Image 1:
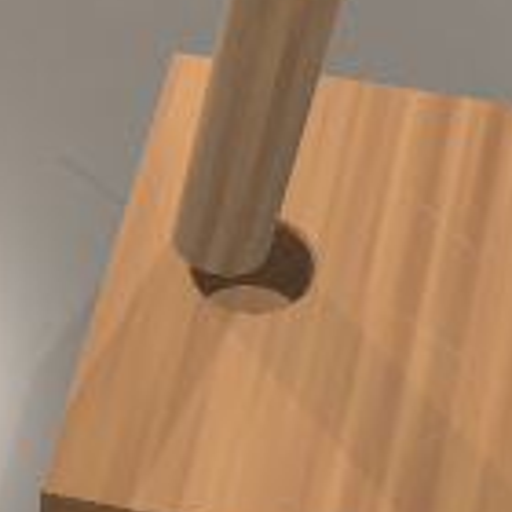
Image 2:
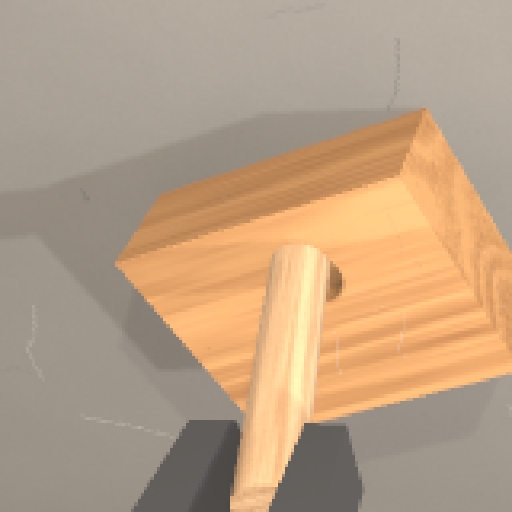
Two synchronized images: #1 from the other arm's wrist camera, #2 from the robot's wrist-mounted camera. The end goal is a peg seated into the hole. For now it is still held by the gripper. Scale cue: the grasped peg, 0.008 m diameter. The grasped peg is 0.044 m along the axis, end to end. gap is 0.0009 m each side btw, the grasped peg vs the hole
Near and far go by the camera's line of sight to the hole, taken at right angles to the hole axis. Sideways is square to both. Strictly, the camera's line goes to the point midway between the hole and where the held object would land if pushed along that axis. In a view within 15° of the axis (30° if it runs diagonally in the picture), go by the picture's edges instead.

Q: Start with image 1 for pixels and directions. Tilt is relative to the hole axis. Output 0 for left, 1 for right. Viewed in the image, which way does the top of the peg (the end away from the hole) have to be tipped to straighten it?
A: 0

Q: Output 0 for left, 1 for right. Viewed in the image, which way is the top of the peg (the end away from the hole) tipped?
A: 1

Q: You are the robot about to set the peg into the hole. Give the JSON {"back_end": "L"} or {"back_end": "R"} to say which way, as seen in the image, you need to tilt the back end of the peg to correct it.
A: {"back_end": "L"}

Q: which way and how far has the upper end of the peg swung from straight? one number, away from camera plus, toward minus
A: +7°

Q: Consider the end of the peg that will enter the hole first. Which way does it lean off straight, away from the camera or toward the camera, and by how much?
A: Toward the camera, 7°

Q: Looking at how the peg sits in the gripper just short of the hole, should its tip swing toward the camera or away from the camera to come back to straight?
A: Its tip should swing 7° away from the camera.

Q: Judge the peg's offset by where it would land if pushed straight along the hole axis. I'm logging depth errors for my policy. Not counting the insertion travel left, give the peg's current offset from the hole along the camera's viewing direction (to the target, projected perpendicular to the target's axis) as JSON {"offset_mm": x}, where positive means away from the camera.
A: {"offset_mm": 1.5}

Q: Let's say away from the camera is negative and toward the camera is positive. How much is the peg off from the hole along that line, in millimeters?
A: -1.5 mm

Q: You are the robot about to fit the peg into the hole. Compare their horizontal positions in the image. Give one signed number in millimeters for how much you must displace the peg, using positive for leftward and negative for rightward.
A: -2.7 mm

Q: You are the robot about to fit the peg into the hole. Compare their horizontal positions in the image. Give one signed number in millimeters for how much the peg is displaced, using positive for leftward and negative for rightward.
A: +2.7 mm
